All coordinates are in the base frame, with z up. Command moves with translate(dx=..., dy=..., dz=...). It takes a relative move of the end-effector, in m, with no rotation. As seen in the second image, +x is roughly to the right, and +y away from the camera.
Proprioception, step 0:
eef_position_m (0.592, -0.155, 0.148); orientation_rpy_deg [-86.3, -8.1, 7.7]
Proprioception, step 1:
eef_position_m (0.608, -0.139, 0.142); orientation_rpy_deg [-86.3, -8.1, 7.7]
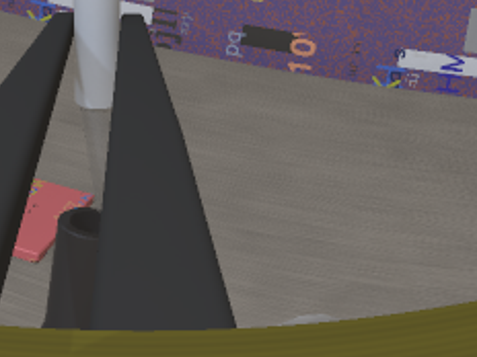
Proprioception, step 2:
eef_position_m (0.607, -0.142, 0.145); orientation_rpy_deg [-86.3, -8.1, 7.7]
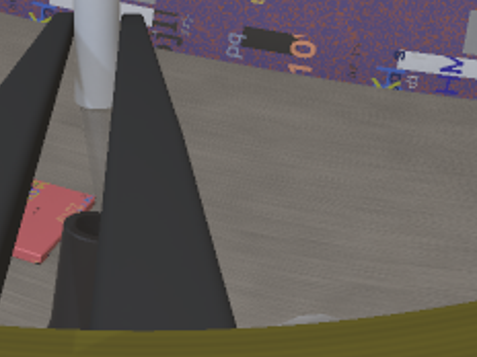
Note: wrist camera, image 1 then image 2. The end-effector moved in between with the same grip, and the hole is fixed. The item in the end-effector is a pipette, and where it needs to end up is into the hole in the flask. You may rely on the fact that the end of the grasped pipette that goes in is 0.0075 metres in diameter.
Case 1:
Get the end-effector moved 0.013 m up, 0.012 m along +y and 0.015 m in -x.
translate(dx=-0.015, dy=0.012, dz=0.013)
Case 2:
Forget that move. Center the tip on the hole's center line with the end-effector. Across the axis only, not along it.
translate(dx=0.000, dy=0.001, dz=0.000)
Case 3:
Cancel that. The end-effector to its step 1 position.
translate(dx=0.001, dy=0.003, dz=-0.003)
